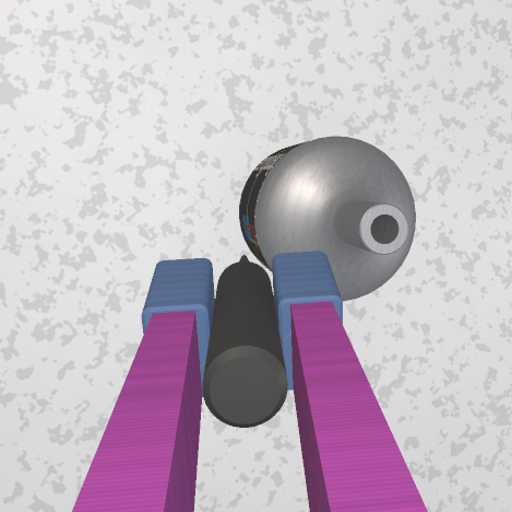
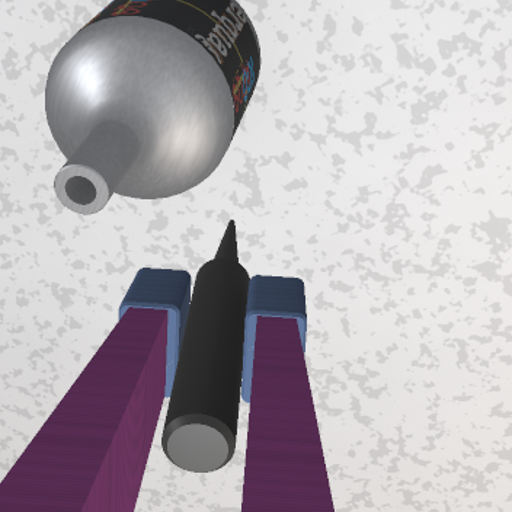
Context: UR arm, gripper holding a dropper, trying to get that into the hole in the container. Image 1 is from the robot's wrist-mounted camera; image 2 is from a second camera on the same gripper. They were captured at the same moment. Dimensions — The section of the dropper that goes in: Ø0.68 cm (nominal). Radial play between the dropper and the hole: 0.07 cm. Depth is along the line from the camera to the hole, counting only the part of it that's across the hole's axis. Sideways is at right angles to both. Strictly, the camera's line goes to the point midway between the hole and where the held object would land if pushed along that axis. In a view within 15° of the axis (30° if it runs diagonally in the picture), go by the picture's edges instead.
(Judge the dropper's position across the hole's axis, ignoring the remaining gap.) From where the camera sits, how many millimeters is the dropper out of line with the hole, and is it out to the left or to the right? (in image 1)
40.3 mm, to the left

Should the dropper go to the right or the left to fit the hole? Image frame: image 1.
It should go to the right.

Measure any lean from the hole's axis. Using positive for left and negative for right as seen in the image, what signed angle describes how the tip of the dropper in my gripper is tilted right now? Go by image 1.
-7°

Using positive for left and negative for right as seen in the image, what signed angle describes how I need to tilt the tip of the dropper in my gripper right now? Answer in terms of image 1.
7°

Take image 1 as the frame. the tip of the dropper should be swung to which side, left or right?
left

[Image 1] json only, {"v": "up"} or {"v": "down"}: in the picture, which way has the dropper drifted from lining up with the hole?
{"v": "down"}

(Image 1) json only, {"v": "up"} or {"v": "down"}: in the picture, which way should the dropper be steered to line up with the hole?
{"v": "up"}

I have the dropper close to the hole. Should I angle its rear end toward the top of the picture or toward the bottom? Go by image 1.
Top

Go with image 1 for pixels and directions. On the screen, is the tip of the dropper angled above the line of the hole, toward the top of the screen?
Yes
